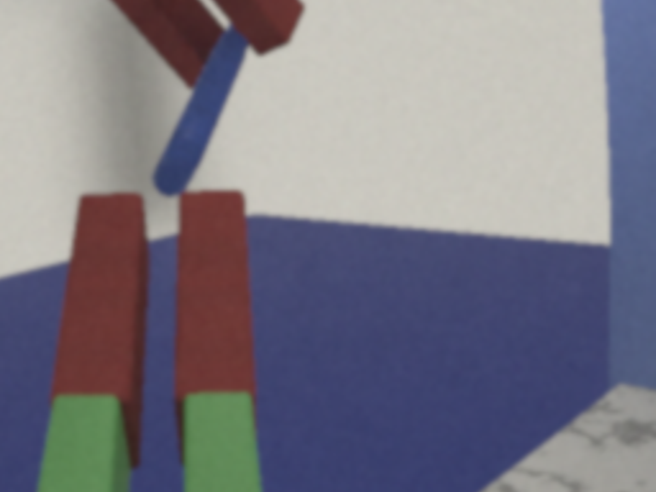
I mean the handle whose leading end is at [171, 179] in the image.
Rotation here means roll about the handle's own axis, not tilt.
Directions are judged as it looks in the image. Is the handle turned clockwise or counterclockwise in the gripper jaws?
Counterclockwise
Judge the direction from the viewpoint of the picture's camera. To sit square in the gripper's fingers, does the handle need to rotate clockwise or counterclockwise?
Clockwise
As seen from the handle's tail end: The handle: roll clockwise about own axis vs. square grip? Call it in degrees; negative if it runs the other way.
29
